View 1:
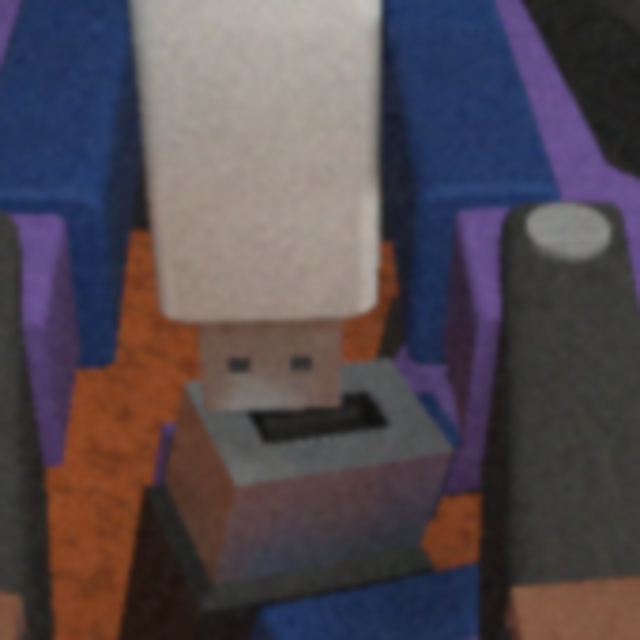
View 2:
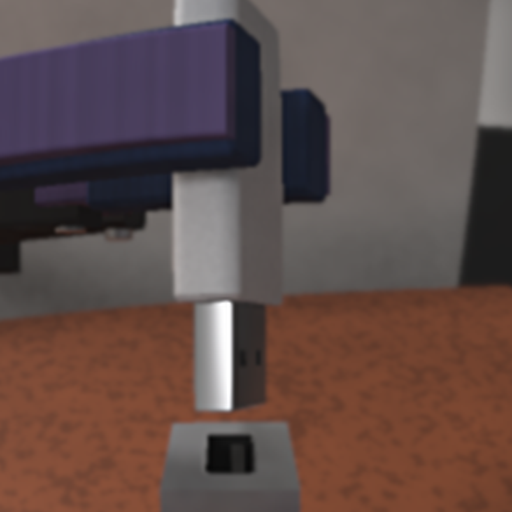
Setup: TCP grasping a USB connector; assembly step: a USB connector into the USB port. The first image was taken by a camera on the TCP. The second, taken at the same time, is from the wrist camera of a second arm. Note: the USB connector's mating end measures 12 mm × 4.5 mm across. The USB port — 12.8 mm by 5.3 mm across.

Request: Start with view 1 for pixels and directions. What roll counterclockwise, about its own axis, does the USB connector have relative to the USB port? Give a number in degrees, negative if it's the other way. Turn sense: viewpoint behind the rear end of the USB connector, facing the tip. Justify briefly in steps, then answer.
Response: Across its tip, its midline runs from [204, 394] to [339, 390]
Matched to the USB port, that would run from [208, 411] to [334, 374]
So it's rolled about 21° clockwise
So: -21
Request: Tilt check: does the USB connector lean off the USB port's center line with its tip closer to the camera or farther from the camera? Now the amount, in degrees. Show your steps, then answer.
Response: If it were straight, the USB connector would be seen about 51° from end-on
It's seen about 45° from end-on
Its rear end leans 51 - 45 = 6° closer to the camera, so its tip points farther from the camera
So: 6° farther
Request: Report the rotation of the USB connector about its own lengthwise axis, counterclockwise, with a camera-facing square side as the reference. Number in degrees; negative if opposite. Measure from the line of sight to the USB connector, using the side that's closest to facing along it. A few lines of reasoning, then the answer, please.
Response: Across its tip, its midline runs from [204, 394] to [339, 390]
Square to the camera, that would run from [204, 395] to [339, 389]
So it's rolled about 1° clockwise
So: -1
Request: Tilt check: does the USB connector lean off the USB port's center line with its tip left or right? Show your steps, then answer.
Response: Tip at [272, 392]
30 mm back along its center line: [259, 112]
If it were straight, that would be at [339, 100]
The difference has a component of 73.1 px left
At about 12.97 px/mm, that's 73.1 / 12.97 = 5.6 mm
Its rear end leans asin(5.6 / 30) = 11° that way, so its tip points right
So: right
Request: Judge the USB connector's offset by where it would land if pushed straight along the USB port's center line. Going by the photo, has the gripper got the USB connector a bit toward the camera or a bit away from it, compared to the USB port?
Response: A bit toward the camera, 2.4 mm.
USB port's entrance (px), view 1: [318, 417]
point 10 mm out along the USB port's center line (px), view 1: [340, 333]
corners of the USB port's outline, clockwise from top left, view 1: [243, 407], [367, 391], [391, 427], [264, 445]
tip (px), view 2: [232, 407]
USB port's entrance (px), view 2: [230, 452]
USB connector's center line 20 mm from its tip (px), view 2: [231, 234]
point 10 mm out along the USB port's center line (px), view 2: [229, 364]
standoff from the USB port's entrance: 3.6 mm
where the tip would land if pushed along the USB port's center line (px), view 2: [232, 437]
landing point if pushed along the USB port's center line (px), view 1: [265, 422]
